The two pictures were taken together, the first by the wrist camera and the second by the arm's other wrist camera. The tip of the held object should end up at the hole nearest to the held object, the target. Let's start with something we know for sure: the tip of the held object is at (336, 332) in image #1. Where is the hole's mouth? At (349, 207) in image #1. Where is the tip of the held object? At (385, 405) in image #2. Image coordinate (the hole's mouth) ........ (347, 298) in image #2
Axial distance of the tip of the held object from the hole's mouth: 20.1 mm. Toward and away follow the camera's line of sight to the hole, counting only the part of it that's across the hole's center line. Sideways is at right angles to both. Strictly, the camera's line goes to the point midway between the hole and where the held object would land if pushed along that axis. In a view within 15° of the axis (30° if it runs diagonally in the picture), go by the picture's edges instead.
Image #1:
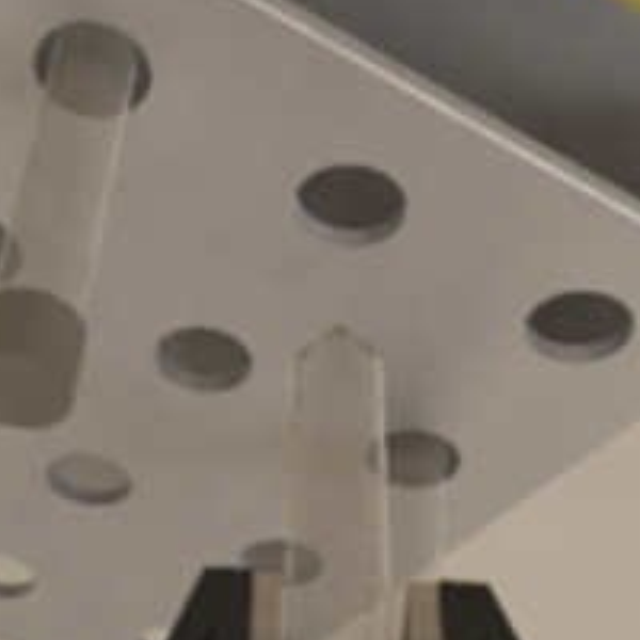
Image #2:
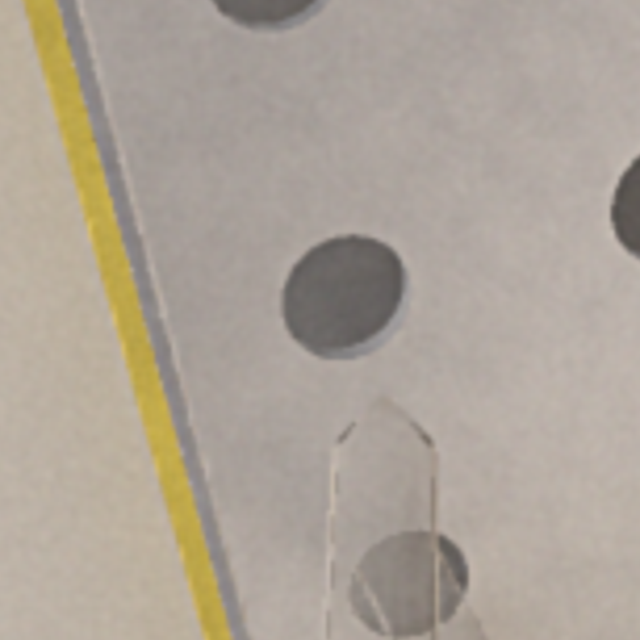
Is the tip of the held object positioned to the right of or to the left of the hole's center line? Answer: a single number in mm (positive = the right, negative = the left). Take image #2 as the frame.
-2.0
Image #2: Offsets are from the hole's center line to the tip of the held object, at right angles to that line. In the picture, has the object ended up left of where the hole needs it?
Yes
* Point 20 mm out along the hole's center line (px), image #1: (335, 344)
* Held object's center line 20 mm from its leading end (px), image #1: (337, 446)
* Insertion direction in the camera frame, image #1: [0.14, -0.83, 0.54]
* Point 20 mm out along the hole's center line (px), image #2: (402, 388)
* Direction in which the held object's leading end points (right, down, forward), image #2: [0.04, -0.64, 0.77]
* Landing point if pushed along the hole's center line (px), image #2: (331, 314)
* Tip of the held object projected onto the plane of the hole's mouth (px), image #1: (351, 193)
